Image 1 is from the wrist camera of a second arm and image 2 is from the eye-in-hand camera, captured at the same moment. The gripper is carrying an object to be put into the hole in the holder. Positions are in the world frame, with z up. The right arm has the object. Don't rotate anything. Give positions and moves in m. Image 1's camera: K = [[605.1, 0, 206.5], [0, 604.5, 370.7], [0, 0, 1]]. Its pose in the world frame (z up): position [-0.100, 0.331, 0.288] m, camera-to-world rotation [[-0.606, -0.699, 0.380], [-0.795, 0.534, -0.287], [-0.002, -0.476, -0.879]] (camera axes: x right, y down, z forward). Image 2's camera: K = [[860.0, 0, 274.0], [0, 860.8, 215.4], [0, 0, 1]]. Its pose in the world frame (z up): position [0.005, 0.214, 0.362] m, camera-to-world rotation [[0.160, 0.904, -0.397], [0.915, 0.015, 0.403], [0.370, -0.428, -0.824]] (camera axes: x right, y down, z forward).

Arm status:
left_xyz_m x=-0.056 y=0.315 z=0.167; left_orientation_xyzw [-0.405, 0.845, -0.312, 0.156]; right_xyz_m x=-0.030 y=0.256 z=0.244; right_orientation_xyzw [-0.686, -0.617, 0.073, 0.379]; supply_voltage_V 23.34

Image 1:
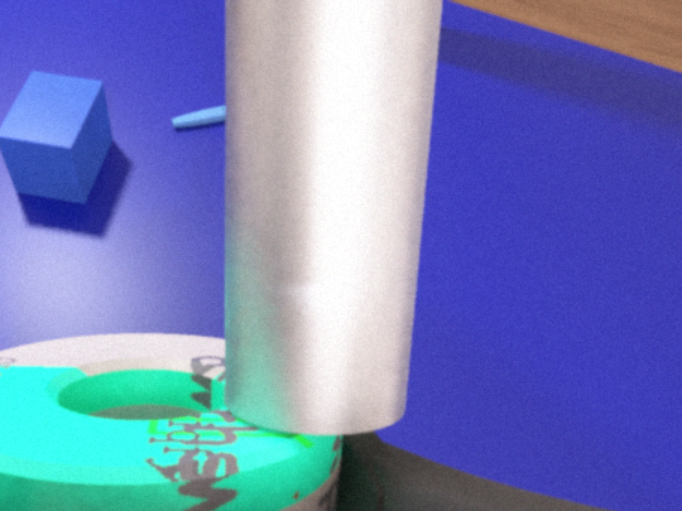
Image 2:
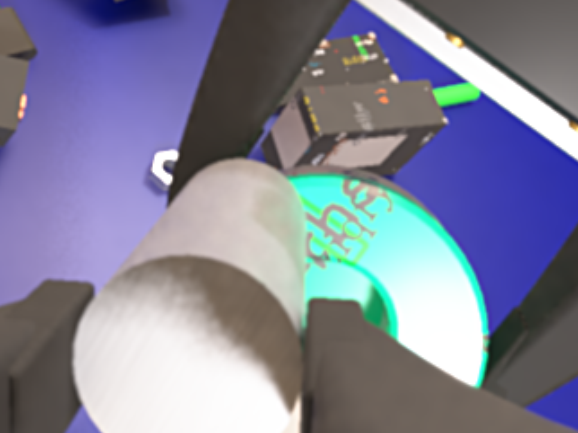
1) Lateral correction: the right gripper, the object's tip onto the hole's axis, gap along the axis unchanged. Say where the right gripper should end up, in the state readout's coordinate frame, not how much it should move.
x=-0.005 y=0.275 z=0.237
